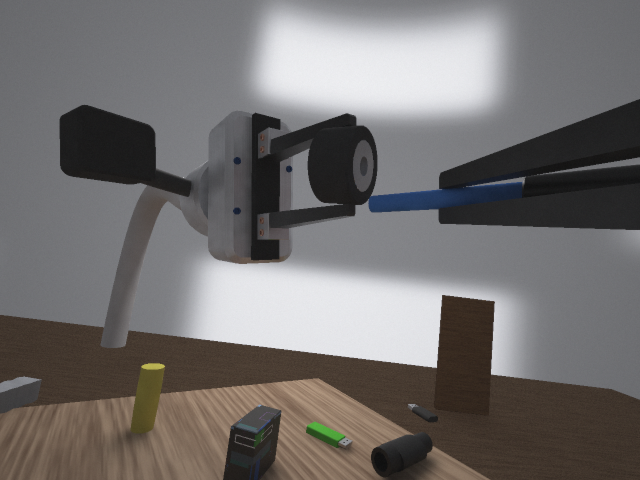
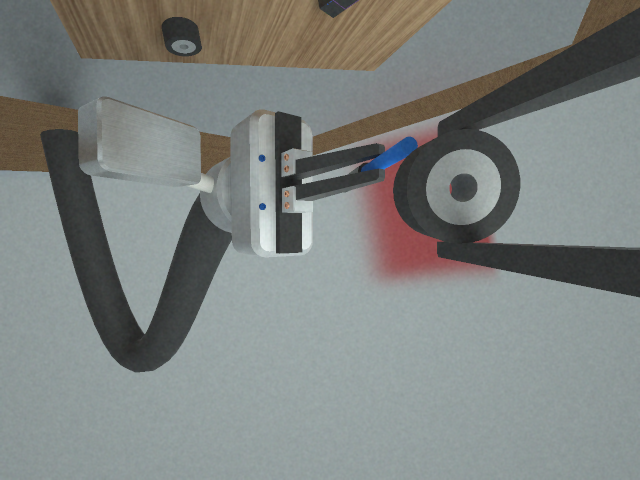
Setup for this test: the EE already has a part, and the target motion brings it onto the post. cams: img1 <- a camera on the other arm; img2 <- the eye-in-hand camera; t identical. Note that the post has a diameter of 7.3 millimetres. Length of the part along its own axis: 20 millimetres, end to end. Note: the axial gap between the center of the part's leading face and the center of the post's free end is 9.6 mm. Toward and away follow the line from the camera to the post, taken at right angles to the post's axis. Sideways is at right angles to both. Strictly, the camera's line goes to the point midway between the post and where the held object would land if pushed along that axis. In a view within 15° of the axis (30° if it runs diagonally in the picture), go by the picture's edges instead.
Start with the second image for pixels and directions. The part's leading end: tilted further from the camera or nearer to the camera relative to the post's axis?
further
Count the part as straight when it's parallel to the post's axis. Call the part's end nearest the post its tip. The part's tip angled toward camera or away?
away
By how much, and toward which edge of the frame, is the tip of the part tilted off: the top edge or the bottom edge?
2° toward the top edge
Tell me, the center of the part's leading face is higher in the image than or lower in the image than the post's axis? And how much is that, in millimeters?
lower, 21 mm
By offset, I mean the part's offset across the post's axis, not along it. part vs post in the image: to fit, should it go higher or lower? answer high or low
high
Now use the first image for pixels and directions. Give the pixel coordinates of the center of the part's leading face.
(363, 166)
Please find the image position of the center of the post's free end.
(372, 204)
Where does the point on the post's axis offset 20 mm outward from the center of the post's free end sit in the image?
(335, 207)
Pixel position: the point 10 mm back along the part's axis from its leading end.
(344, 166)
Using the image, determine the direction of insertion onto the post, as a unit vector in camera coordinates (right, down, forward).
[0.76, 0.01, -0.65]
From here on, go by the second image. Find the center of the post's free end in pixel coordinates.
(409, 145)
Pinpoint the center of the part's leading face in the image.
(439, 189)
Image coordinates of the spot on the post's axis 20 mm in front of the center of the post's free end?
(435, 129)
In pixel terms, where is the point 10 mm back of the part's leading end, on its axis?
(450, 188)
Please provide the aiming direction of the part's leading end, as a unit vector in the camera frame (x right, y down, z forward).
[0.00, -0.13, 0.99]
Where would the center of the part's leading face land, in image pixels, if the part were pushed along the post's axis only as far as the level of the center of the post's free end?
(427, 192)
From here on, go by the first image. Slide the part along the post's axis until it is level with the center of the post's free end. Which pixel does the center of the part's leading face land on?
(382, 163)
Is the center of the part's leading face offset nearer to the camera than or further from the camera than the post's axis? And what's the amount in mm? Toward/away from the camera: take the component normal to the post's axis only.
further, 11 mm
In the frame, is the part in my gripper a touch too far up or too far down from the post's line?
up
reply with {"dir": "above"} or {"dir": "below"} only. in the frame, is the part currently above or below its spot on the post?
{"dir": "above"}
